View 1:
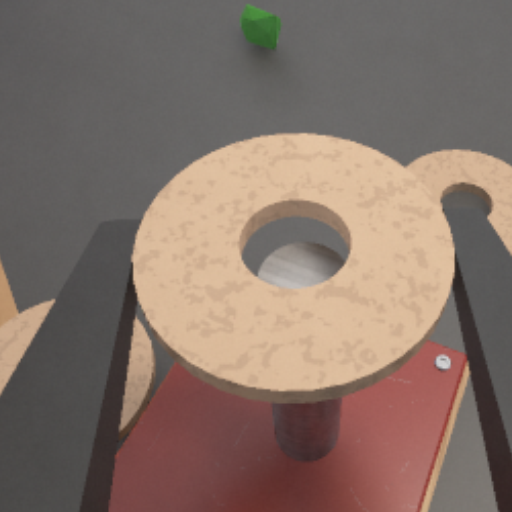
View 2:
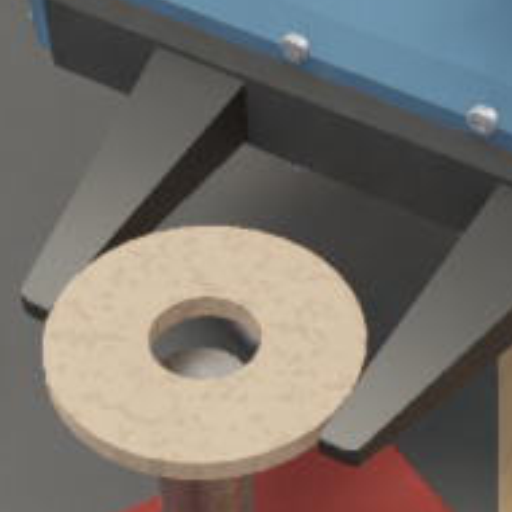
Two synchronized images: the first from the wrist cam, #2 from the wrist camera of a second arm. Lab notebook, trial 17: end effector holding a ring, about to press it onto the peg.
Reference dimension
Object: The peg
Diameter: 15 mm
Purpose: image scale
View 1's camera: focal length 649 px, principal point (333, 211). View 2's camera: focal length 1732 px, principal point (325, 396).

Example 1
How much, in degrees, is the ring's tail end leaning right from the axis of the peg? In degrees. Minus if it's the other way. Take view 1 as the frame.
0.2
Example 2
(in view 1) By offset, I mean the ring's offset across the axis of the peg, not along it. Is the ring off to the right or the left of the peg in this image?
The left
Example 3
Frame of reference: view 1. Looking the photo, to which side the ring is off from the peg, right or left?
Left
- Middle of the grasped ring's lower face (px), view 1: (295, 257)
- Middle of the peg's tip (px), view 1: (304, 279)
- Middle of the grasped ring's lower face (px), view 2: (206, 356)
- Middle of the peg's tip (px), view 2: (199, 384)
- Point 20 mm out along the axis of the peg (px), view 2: (193, 289)
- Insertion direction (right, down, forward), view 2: [-0.01, 0.66, 0.75]
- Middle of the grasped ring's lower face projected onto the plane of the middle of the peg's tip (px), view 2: (207, 385)
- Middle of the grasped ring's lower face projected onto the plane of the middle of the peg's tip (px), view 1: (296, 281)
